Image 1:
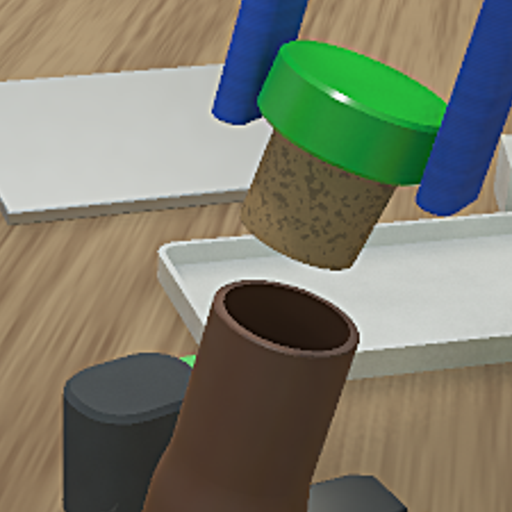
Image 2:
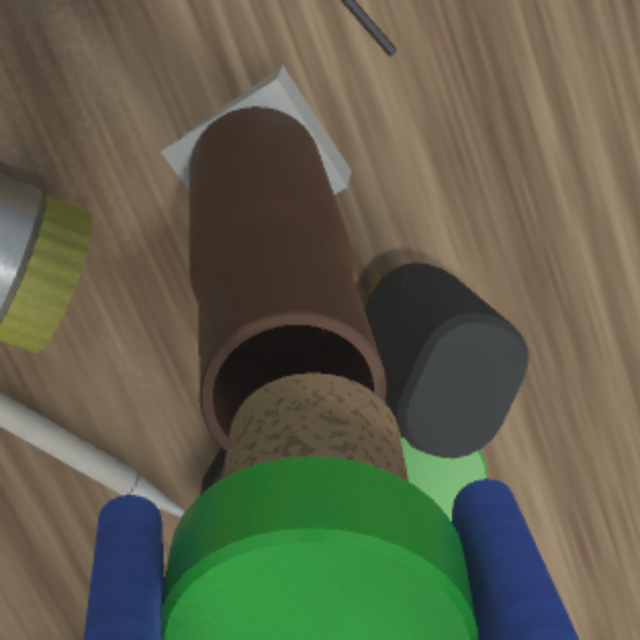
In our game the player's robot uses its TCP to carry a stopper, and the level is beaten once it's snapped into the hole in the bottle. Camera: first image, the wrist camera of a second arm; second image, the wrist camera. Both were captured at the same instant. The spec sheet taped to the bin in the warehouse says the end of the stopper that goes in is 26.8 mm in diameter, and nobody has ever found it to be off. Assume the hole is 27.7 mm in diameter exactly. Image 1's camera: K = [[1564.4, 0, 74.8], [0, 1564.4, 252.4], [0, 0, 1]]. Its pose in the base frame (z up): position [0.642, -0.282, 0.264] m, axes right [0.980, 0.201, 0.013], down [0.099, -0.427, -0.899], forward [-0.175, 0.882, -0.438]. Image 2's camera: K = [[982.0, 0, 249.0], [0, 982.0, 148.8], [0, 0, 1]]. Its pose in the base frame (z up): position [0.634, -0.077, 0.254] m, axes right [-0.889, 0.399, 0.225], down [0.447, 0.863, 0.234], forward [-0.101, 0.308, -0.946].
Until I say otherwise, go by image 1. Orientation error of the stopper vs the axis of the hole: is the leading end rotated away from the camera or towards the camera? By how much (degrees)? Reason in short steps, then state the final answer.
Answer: If it were straight, the stopper would be seen about 67° from end-on
It's seen about 70° from end-on
Its rear end leans 70 - 67 = 3° away from the camera, so its leading end points towards the camera
=> Towards, 3°
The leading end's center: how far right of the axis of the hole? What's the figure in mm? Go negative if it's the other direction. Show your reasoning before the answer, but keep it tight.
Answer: Leading end at (297, 236), hole at (286, 316)
Gap along the axis ≈ 20.3 mm
Pushed straight in, it lands at (270, 322)
Its miss has a component of 14.1 px left
Scale that way ≈ 4.8 px/mm
Offset = 14.1 / 4.8 = 2.9 mm
=> -2.9
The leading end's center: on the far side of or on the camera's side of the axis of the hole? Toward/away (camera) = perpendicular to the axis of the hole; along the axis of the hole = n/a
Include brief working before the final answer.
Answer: Image 1: leading end at (297, 236), hole at (286, 316)
Image 2: leading end at (314, 441), hole at (293, 395)
Let g be the gap along the axis, d the offset away from image 1's camera, and s the offset to the right in image 1
s ≈ -2.9 mm
In image 1 it looks 16.0 mm out along the axis: 0.9 g + 0.44 d = 16.0
In image 2 it looks 7.0 mm out along the axis: 0.57 g + 0.81 d + 0.16 s = 7.0
Solving: g = 20.2 mm, d = -5.0 mm
=> Camera's side
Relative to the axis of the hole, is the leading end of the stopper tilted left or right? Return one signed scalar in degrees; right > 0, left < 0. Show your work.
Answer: Leading end at (297, 236)
30 mm back along its center line: (359, 106)
If it were straight, that would be at (339, 101)
The difference has a component of 20.8 px right
At about 5.17 px/mm, that's 20.8 / 5.17 = 4.0 mm
Its rear end leans asin(4.0 / 30) = 8° that way, so its leading end points left
=> -8
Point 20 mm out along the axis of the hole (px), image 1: (313, 233)
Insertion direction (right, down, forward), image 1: [-0.21, 0.87, 0.44]
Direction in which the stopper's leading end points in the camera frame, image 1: [-0.35, 0.84, 0.41]
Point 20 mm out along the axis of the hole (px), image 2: (306, 472)
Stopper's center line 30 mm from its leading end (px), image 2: (315, 614)
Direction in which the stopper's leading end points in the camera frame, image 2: [0.05, -0.43, 0.90]
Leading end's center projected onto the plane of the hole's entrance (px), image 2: (300, 366)
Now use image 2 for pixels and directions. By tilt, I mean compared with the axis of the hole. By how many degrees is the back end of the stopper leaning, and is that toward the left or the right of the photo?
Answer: 7°, toward the left.
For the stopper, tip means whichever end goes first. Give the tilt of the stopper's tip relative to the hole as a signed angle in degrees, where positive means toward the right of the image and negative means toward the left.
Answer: +7°
